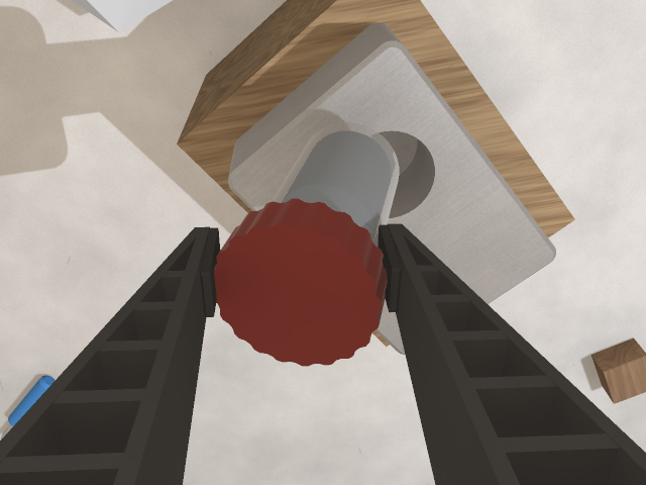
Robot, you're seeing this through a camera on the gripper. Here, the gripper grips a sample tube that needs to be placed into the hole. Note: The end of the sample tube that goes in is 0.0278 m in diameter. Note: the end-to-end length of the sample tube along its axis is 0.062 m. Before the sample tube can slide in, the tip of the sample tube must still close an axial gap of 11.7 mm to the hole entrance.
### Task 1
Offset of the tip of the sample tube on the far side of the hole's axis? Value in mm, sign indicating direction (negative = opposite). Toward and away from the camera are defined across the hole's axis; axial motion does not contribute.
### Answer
-11.7
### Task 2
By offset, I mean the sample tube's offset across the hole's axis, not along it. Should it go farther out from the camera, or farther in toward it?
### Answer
Farther out from the camera, 11.7 mm.
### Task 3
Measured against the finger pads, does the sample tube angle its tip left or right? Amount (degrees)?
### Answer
16 degrees right
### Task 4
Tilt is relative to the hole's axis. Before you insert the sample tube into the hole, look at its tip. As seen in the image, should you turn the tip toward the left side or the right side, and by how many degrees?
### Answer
The left side, 16 degrees
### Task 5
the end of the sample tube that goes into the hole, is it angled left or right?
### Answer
right
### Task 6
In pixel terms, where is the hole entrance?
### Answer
(388, 176)
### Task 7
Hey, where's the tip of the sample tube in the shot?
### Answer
(350, 168)
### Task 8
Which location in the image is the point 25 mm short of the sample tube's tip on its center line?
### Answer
(332, 210)
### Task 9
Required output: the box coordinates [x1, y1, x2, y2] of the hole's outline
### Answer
[340, 131, 434, 218]
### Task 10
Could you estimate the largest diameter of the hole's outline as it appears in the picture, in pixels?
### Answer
95
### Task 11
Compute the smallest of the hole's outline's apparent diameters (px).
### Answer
85
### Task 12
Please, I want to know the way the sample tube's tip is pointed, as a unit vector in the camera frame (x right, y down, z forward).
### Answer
[0.22, -0.52, 0.83]
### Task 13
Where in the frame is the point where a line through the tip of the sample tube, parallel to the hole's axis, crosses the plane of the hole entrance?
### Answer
(346, 153)
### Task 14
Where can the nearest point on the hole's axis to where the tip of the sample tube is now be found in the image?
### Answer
(394, 192)
